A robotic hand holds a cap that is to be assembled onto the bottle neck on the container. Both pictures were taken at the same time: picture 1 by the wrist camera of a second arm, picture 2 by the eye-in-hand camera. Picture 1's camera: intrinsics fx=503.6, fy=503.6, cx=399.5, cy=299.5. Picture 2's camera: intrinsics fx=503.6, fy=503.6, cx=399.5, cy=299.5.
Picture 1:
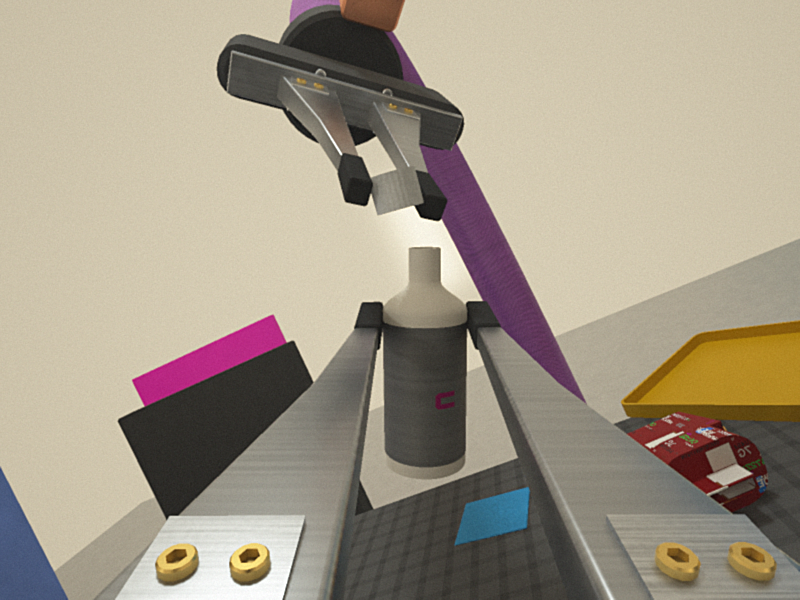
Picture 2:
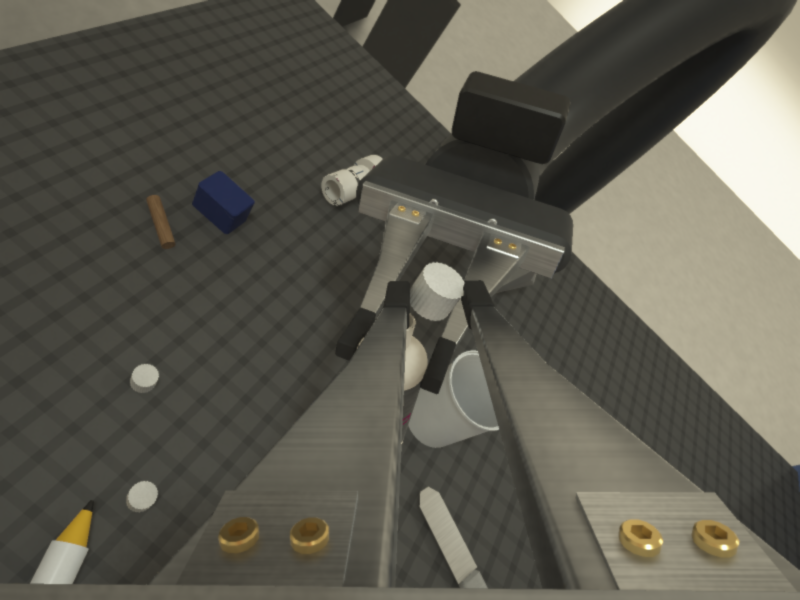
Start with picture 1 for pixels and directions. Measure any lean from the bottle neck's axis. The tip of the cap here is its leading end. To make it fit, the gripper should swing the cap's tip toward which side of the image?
Left

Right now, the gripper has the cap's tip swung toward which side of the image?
Right

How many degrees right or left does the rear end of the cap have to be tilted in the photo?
15° right.

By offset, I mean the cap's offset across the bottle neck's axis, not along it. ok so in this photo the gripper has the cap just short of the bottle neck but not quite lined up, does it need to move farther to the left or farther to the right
farther to the right
